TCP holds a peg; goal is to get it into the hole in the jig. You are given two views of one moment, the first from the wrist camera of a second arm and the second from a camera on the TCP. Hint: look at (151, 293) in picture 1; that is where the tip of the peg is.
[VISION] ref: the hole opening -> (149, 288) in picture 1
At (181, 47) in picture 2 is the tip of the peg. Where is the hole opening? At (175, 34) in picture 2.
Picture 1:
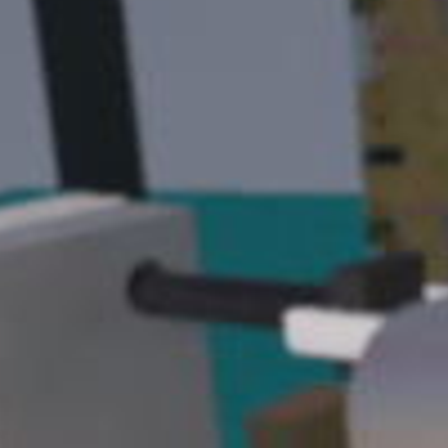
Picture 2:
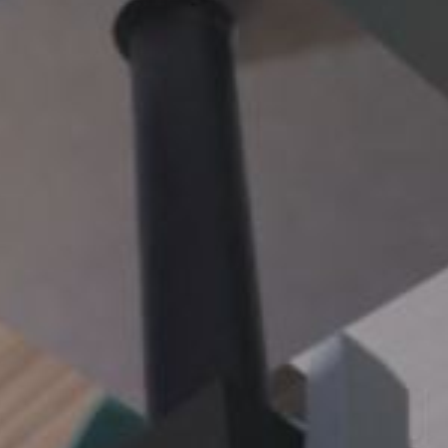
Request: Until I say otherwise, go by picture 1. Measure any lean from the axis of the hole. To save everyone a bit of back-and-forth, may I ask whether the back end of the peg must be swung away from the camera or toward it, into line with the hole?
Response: Toward
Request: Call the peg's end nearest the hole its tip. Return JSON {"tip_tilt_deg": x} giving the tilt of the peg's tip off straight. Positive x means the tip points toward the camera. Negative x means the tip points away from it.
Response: {"tip_tilt_deg": 7}
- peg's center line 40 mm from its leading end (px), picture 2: (210, 426)
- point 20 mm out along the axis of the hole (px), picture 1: (223, 298)
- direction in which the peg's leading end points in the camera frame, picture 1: [-0.78, -0.19, 0.60]
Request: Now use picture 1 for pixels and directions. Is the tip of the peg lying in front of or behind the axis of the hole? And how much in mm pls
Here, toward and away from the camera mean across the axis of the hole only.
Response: 0 mm
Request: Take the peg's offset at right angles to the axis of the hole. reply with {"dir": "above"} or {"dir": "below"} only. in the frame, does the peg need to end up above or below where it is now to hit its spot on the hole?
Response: {"dir": "above"}
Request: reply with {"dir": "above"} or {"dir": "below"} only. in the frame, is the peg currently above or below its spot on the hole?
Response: {"dir": "below"}
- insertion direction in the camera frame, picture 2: [-0.02, -0.64, 0.77]
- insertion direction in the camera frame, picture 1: [-0.69, -0.23, 0.68]
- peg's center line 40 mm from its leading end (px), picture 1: (330, 310)
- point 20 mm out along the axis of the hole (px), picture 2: (162, 218)
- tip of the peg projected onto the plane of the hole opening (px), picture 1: (148, 293)
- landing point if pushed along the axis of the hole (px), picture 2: (181, 41)
